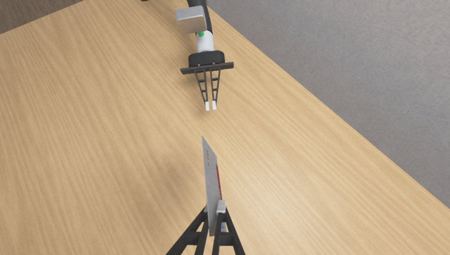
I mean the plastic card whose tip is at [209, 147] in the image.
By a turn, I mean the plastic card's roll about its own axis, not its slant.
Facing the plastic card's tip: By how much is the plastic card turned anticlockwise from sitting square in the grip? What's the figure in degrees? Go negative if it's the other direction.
-11

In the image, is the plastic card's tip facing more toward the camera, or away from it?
away

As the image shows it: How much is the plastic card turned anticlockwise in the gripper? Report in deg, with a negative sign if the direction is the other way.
+11
